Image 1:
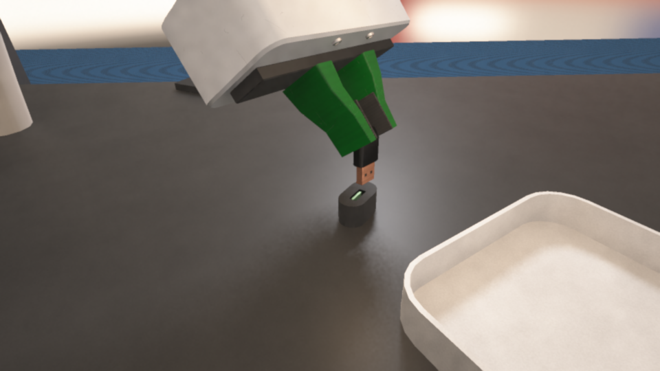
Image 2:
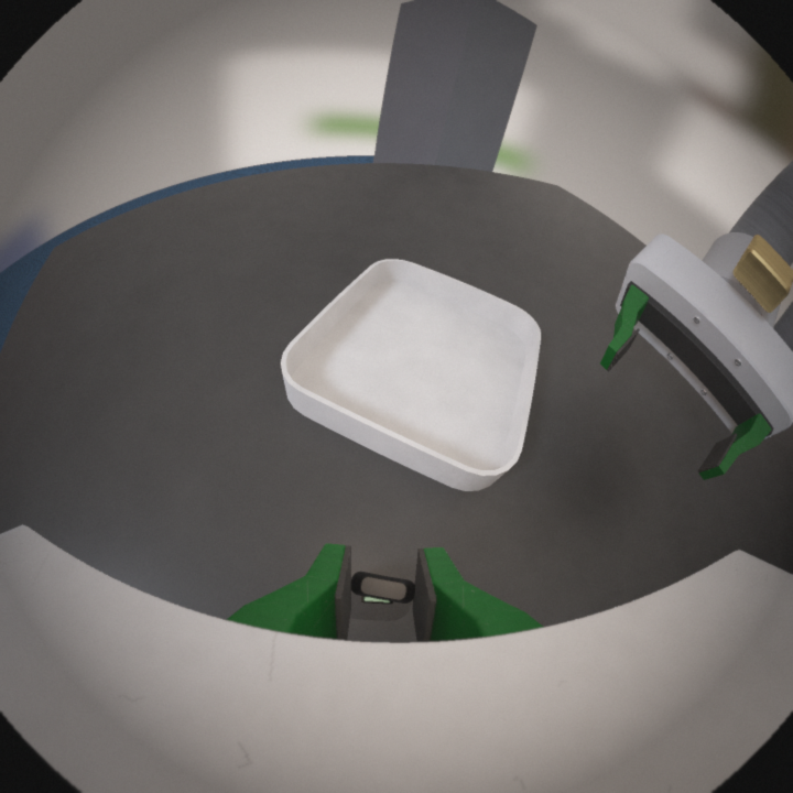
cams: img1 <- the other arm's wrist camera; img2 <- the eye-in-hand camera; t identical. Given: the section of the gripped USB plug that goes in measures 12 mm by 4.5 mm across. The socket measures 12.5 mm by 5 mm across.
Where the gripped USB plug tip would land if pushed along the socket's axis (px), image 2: (377, 585)
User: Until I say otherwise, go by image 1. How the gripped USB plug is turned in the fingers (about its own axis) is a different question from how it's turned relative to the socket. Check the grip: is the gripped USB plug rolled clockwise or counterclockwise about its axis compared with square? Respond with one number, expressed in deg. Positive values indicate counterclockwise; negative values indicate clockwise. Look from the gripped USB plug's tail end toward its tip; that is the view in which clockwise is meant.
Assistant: -9
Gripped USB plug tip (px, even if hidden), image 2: (381, 585)
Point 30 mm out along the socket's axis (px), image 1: (358, 151)
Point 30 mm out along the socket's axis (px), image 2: (387, 599)
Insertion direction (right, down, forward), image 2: [-0.15, 0.57, 0.80]
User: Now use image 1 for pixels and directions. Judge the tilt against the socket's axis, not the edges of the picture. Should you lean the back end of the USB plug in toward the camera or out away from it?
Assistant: toward
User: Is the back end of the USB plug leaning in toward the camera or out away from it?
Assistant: away
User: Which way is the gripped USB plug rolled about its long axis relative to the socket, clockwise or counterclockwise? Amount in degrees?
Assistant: Clockwise, 8°
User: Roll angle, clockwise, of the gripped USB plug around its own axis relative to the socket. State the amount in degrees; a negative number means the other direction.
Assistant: +8
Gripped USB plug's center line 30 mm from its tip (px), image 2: (383, 588)
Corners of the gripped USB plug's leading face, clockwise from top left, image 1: (356, 183), (368, 176), (374, 178), (362, 185)
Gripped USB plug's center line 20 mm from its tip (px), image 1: (366, 149)
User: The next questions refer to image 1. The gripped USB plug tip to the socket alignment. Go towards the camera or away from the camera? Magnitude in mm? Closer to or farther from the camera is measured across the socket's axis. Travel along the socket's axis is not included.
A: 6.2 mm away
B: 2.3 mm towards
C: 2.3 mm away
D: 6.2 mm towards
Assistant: C
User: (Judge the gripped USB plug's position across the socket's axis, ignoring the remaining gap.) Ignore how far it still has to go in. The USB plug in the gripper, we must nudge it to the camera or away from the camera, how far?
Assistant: Away from the camera, 2.3 mm.
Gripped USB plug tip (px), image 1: (365, 181)
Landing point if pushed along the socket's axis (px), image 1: (364, 197)
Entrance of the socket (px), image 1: (357, 194)
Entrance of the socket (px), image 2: (377, 597)
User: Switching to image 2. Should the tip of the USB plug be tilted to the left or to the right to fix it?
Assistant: The tip should be tilted to the left.
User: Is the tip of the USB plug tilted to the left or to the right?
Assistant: The tip is tilted to the right.
